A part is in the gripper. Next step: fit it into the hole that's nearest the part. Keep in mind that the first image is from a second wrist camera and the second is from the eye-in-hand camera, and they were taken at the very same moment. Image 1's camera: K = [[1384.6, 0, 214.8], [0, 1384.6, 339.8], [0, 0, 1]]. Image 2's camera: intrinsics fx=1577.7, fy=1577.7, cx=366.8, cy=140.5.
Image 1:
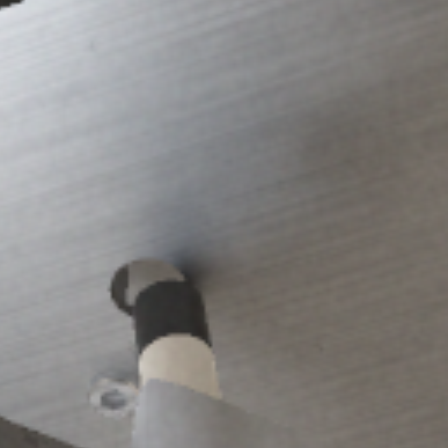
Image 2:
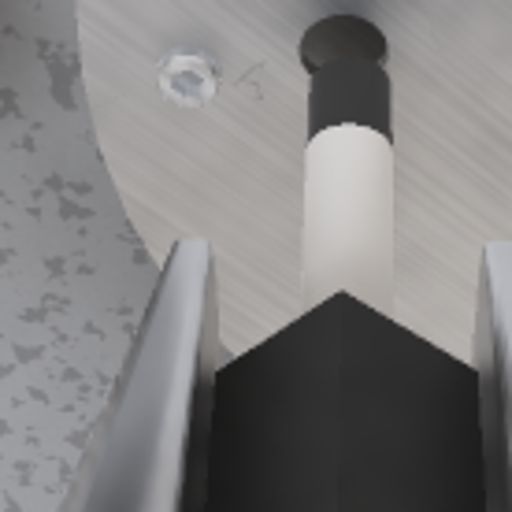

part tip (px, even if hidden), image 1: [167, 302]
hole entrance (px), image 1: [148, 290]
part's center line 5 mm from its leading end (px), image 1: [173, 343]
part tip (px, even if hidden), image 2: [350, 80]
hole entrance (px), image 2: [343, 51]
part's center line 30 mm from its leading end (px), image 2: [345, 439]
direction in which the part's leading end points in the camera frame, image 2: [0.00, -0.72, 0.69]
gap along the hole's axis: 1.4 mm
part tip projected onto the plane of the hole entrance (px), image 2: [350, 68]
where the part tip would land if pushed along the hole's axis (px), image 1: [167, 292]
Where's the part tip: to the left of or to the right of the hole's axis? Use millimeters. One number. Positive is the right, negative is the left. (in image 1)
1.6
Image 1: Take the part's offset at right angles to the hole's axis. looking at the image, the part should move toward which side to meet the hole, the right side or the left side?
the left side
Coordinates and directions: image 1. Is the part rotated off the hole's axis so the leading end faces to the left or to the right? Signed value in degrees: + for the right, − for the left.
-7.0
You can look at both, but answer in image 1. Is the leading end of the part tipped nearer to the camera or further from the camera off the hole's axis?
nearer
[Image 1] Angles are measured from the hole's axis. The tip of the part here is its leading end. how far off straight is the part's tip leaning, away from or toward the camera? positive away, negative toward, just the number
-3.3°
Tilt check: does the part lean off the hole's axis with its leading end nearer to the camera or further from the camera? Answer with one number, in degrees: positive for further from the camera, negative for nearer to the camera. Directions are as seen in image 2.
-7.7
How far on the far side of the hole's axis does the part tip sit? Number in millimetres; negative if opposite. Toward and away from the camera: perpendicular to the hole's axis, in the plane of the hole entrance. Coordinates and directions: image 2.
1.5
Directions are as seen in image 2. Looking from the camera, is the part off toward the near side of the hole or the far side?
Far side
